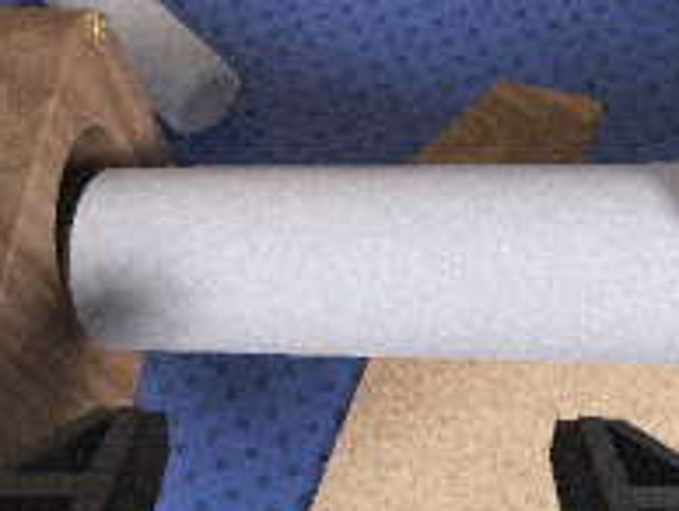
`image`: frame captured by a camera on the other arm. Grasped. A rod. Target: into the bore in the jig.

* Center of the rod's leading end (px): [102, 258]
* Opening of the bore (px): [93, 218]
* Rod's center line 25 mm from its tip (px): [260, 259]
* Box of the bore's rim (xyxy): [54, 126, 125, 311]
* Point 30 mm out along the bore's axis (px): [289, 229]
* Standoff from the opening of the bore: 0.15 cm
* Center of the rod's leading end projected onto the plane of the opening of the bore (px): [92, 257]
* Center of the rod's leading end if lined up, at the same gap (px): [103, 219]
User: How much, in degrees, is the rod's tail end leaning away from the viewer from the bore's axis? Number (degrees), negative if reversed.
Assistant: -6
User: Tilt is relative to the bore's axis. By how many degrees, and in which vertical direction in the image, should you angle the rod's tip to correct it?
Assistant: 3° up
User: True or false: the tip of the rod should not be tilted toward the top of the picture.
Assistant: False
